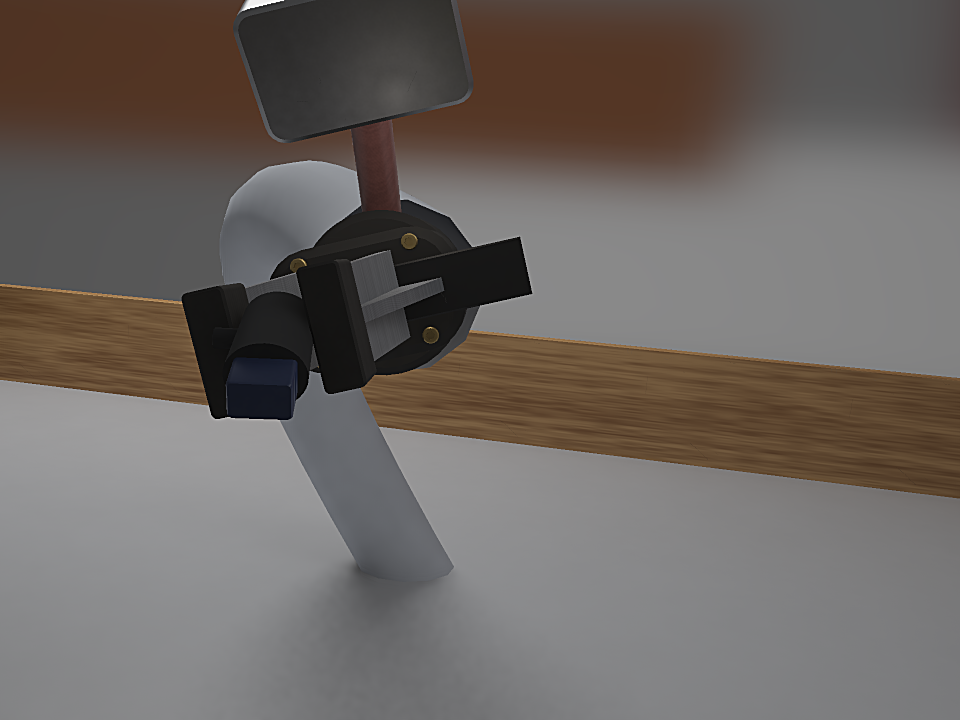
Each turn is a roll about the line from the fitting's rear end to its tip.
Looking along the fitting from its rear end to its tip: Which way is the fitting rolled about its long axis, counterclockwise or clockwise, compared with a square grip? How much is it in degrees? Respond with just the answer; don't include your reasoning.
16.9° counterclockwise

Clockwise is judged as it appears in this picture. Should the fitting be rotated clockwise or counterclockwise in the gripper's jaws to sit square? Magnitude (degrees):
16.9° counterclockwise

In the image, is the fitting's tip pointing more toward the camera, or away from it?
Toward

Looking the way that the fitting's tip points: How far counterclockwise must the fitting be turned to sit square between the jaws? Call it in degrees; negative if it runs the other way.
-16.9

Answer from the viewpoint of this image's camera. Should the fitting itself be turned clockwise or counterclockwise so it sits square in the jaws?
Counterclockwise
